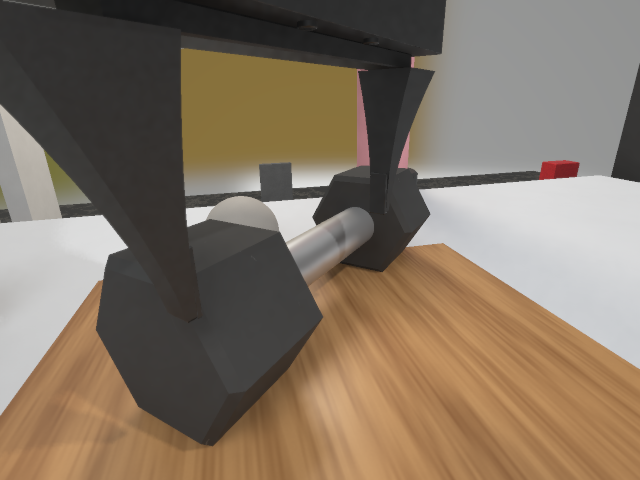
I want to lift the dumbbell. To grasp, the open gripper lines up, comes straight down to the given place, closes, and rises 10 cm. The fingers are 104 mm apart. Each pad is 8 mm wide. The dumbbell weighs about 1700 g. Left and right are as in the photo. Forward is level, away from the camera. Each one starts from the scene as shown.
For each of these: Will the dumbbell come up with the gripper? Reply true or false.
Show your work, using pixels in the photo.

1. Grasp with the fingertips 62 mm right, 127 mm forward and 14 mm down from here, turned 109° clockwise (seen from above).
Open fingertips: [356, 186] and [473, 214]
Their height above the table: 40 mm
Way in: clear.
The fingers overlap it by 20 mm from their tips.
They meet a corner or a slope.
That's too steep for friction to hold.
Answer: false

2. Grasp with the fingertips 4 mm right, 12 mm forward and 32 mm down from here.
Open fingertips: [232, 381] and [379, 266]
Their height above the table: 22 mm
Way in: a finger hits the dumbbell at [206, 271].
Answer: false
